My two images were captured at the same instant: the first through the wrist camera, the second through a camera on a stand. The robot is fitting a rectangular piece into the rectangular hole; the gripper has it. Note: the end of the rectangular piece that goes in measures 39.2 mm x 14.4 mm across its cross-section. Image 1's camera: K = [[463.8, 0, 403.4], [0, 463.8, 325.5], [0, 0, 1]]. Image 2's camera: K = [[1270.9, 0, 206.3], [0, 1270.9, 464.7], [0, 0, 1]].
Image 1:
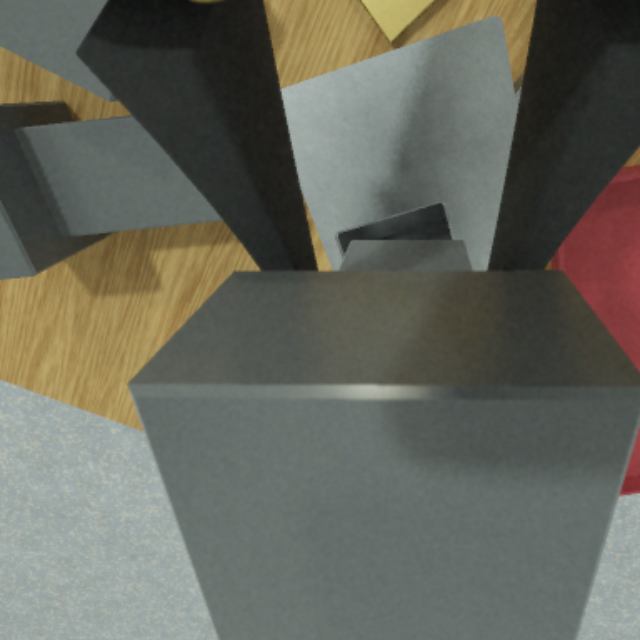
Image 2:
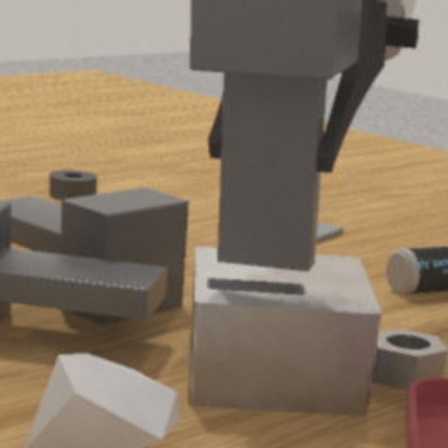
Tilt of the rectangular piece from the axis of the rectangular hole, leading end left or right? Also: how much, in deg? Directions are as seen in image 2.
2° right
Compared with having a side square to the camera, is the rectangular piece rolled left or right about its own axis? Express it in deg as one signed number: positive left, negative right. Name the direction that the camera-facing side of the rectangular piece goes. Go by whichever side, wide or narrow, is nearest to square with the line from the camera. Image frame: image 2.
13
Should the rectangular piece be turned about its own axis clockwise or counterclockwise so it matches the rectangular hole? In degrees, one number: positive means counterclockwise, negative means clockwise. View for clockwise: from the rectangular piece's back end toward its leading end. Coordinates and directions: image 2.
16
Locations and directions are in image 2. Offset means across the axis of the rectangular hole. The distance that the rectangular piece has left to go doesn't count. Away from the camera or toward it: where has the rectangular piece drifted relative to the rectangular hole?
Toward it
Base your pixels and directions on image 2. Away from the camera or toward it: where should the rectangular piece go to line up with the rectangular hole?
Away from it
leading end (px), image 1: [407, 260]
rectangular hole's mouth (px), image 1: [395, 238]
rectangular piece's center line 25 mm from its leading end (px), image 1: [405, 289]
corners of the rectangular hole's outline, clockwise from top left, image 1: [336, 234], [443, 202], [453, 243], [350, 272]
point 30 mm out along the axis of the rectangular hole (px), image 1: [394, 267]
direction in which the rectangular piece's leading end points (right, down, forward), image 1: [0.03, -0.47, 0.88]
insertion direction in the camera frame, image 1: [-0.01, -0.46, 0.89]
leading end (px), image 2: [266, 262]
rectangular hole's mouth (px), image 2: [256, 286]
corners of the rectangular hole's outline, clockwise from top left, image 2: [209, 278], [301, 284], [304, 294], [209, 288]
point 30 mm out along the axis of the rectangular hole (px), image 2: [262, 216]
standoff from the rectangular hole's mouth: 12.0 mm
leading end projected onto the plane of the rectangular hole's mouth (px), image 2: [263, 290]
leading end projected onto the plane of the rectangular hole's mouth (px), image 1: [406, 249]
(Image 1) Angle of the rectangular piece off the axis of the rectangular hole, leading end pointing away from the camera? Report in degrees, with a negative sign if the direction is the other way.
-1
